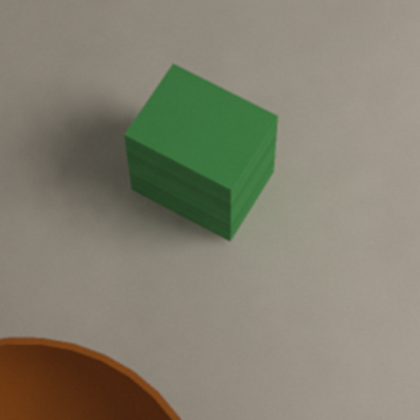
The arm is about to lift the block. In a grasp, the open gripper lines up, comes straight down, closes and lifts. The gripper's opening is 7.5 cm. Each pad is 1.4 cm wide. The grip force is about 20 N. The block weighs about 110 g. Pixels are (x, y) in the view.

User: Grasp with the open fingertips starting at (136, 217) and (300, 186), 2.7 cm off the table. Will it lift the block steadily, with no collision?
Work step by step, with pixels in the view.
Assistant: Way in: clear.
The fingers overlap it by 2.9 cm from their tips.
They meet a corner or a slope.
That's too steep for friction to hold.
Answer: No.
